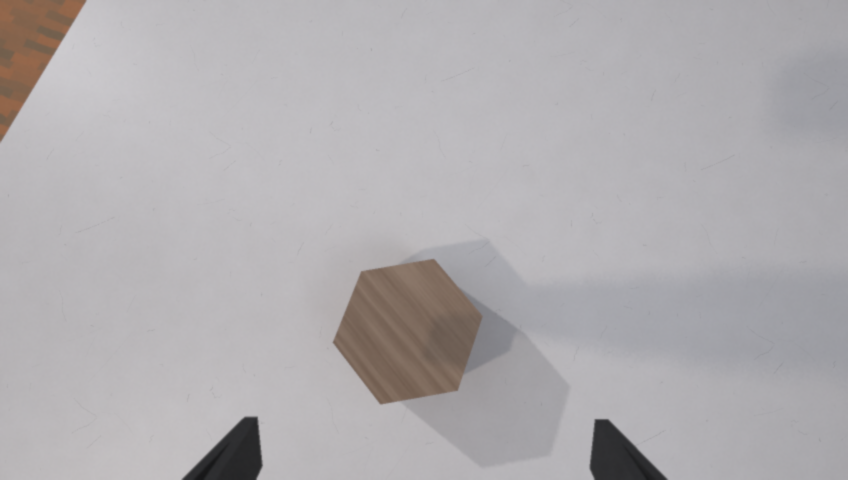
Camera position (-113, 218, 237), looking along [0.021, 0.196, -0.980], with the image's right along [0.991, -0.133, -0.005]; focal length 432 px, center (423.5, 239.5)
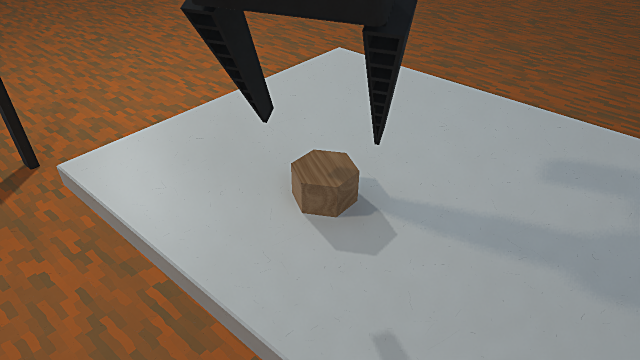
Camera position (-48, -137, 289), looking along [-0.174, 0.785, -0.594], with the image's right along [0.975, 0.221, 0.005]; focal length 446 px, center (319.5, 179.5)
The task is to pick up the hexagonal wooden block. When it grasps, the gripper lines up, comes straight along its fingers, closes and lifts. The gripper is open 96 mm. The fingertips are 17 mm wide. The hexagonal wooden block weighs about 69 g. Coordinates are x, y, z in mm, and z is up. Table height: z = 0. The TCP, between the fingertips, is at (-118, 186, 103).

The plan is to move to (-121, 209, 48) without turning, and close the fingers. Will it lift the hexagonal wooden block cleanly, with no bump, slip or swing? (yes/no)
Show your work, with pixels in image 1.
Open fingertips: (298, 351) and (523, 352)
Their height above the table: 48 mm
Way in: clear.
Between the pads: nothing. They close 8 mm short of it.
Answer: no

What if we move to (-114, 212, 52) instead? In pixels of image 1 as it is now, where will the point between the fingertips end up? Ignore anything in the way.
(426, 343)
